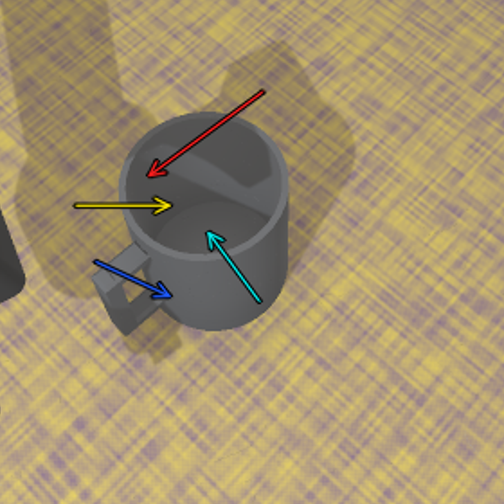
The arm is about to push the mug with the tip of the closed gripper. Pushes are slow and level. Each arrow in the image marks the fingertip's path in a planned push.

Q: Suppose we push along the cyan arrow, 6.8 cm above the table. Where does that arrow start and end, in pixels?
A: From [259, 301] to [208, 232]

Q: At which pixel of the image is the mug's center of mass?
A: [203, 239]

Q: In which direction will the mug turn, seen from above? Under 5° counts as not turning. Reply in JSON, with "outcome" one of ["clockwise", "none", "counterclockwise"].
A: {"outcome": "none"}
